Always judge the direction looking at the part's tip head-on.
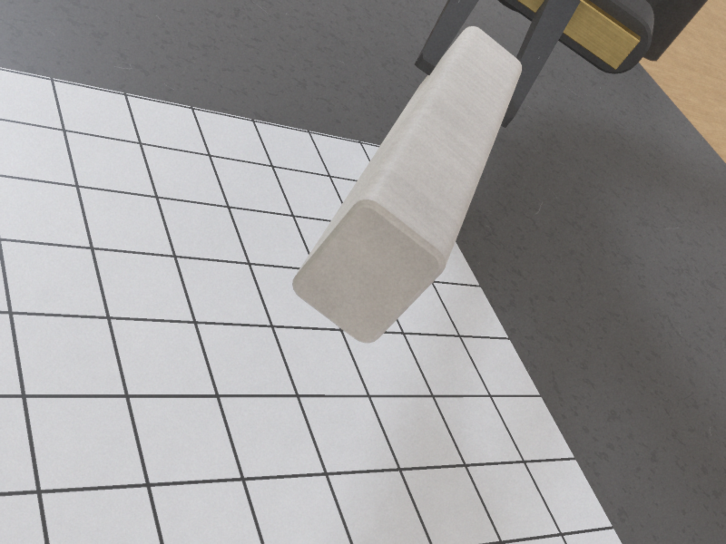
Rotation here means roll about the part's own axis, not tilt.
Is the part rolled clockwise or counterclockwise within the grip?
clockwise
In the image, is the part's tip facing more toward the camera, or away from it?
toward
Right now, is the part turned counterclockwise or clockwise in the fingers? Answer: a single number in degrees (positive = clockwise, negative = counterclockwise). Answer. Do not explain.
4
